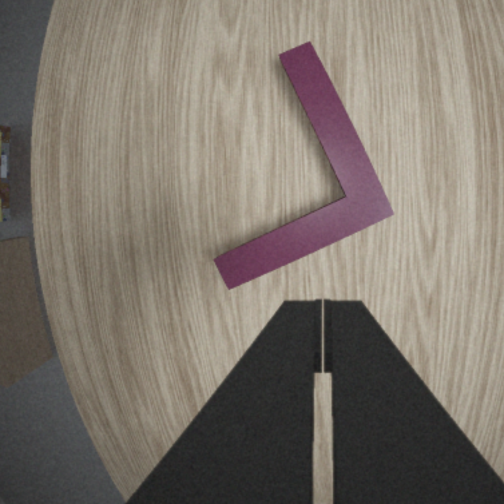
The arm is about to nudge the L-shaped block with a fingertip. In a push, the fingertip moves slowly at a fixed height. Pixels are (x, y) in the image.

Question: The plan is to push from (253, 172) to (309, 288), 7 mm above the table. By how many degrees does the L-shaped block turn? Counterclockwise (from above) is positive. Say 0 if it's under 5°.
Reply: 30
